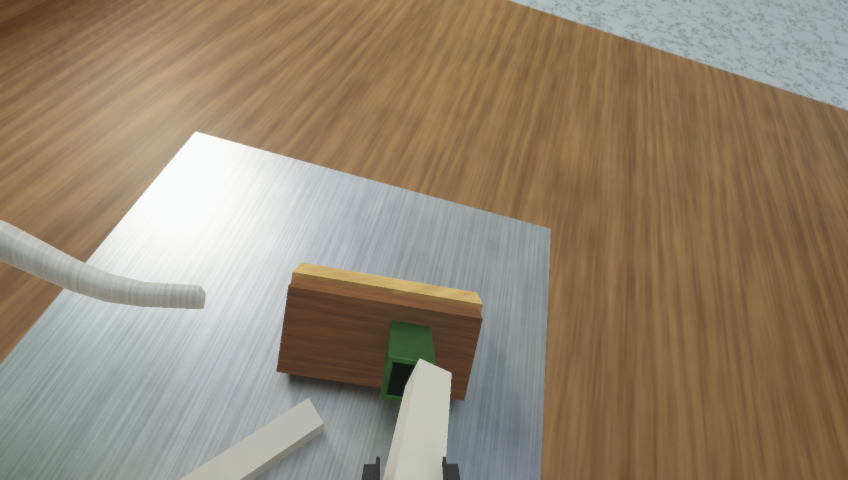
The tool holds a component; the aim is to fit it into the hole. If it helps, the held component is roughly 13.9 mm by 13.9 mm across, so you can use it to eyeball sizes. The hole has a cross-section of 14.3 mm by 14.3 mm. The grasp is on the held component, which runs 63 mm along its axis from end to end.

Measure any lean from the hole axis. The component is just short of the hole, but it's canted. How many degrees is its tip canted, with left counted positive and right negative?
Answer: -8°

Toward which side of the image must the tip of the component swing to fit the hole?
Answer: Left

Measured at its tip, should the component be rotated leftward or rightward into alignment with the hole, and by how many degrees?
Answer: Leftward, 8°

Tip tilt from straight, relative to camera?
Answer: 3° toward the camera.

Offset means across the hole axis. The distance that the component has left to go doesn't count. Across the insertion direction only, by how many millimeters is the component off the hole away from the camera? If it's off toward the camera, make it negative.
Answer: -1.3 mm

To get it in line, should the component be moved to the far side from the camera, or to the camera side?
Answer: To the far side from the camera, 1.3 mm.

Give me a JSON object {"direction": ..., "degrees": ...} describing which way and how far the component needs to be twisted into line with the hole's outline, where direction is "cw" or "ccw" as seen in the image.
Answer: {"direction": "ccw", "degrees": 14}

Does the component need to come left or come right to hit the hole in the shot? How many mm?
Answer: Left, 8.2 mm

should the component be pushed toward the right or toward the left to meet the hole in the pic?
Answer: toward the left
